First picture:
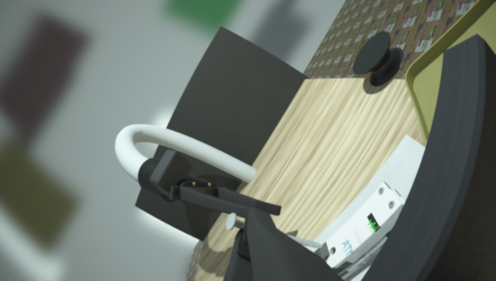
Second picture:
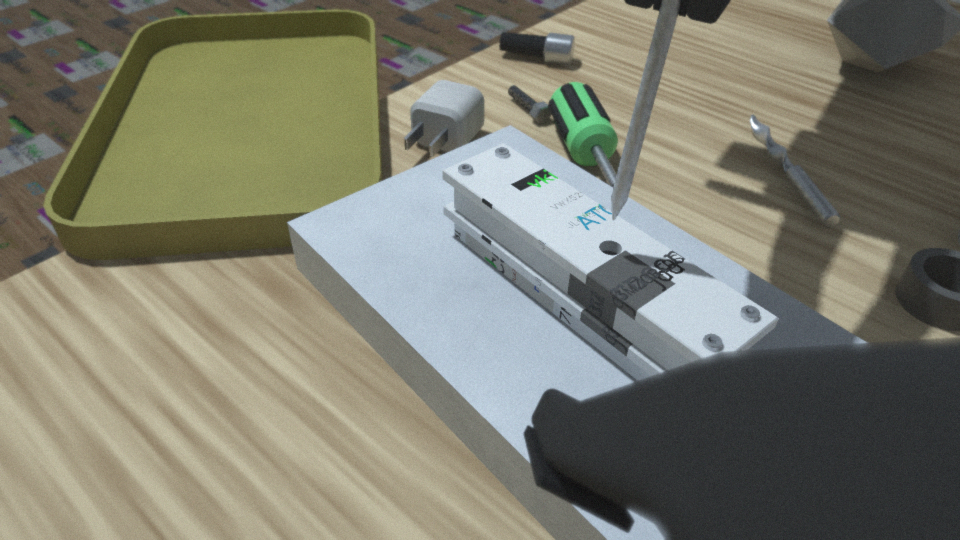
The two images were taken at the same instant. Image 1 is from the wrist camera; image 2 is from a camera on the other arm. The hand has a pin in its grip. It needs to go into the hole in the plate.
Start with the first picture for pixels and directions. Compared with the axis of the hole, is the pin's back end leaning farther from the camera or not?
No

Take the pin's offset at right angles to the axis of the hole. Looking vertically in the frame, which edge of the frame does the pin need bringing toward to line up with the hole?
The bottom edge

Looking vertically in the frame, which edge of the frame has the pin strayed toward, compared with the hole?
The top edge

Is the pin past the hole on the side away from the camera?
Yes

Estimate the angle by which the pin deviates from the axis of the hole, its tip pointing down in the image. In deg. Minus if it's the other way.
-5

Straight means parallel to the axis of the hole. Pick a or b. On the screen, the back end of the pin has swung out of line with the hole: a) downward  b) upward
a
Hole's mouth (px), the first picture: [332, 250]
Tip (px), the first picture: [322, 246]
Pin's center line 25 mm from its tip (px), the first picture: [299, 241]
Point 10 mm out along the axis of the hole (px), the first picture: [323, 247]
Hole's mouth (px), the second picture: [610, 247]
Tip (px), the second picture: [613, 220]
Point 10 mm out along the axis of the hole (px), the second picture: [615, 220]
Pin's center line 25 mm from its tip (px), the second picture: [635, 137]
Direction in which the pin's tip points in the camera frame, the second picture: [-0.14, 0.84, 0.52]
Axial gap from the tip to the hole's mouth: 10.7 mm
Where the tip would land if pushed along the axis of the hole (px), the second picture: [608, 249]
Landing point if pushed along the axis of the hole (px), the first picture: [332, 249]

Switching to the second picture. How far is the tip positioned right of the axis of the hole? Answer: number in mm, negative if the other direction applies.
-0.6

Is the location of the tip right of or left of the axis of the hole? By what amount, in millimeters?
0.6 mm left

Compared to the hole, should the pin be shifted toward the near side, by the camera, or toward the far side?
Toward the far side, 0.8 mm.
